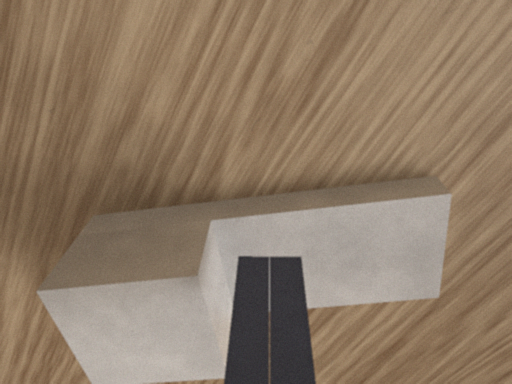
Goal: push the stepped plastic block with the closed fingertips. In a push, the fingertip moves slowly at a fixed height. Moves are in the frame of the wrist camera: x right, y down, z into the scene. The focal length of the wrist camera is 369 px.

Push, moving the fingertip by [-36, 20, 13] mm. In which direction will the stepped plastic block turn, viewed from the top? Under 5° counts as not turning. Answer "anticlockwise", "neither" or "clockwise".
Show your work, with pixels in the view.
The push goes from [269, 268] to [170, 315].
In the view, it goes mostly left.
The center of mass is at [216, 276]. Projected to the push's height, it's at [208, 322].
The push's line passes above the center of mass.
Pushing left, above the center of mass, turns it counterclockwise.
Answer: anticlockwise
